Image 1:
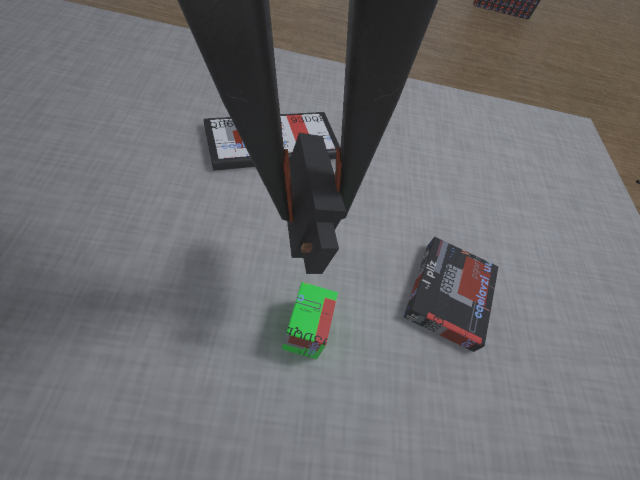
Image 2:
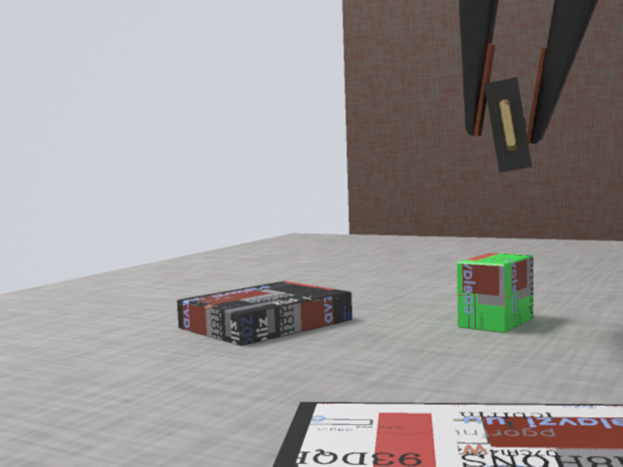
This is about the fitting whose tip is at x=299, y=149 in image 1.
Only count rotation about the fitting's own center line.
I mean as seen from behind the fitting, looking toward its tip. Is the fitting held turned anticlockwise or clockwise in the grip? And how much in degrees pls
clockwise, 18.6°
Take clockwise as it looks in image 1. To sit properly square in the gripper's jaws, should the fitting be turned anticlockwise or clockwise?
anticlockwise
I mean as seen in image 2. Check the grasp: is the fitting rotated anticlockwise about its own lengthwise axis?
yes
